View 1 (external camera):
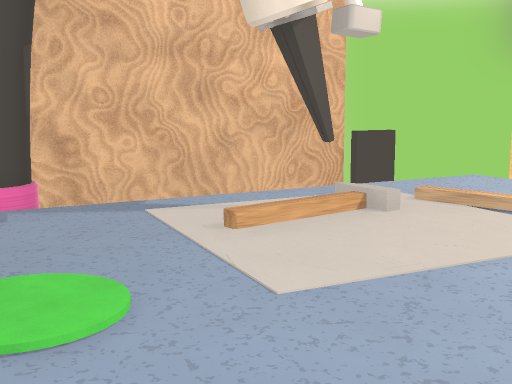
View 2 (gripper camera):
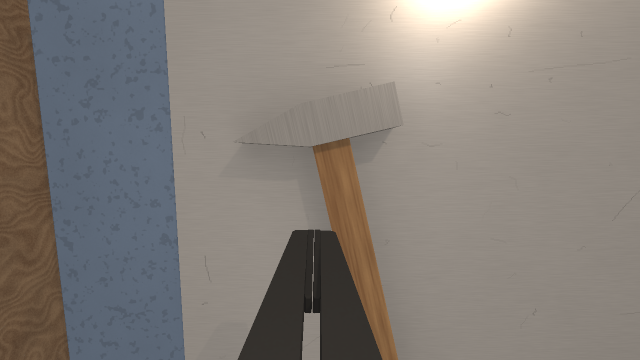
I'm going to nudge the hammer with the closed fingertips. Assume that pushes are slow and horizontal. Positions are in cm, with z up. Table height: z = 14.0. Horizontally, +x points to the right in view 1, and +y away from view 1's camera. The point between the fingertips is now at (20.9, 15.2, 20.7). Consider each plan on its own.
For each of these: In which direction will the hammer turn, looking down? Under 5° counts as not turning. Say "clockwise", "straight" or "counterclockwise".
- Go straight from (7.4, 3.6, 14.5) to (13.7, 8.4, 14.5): straight
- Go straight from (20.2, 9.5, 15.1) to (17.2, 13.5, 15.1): clockwise
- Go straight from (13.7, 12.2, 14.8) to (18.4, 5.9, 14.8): counterclockwise
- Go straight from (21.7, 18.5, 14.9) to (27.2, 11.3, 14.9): counterclockwise
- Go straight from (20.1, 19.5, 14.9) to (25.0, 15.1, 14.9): straight
